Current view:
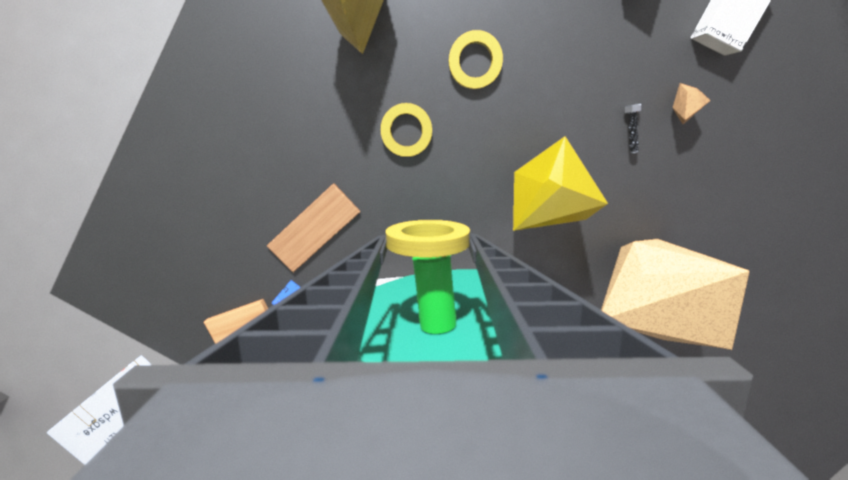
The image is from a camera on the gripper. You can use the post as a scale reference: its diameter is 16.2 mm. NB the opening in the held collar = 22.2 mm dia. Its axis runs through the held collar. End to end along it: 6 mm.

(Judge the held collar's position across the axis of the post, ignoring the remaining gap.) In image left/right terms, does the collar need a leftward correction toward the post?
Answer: No
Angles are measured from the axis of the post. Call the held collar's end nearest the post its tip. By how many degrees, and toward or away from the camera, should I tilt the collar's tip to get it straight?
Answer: 1.6 degrees, toward the camera.
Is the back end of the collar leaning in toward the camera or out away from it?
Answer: toward
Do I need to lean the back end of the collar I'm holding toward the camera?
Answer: No.
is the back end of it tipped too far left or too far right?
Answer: right
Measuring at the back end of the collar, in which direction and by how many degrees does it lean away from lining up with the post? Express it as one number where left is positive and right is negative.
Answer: -4.7°
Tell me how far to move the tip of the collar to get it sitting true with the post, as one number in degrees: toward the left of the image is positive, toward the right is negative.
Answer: -4.7°
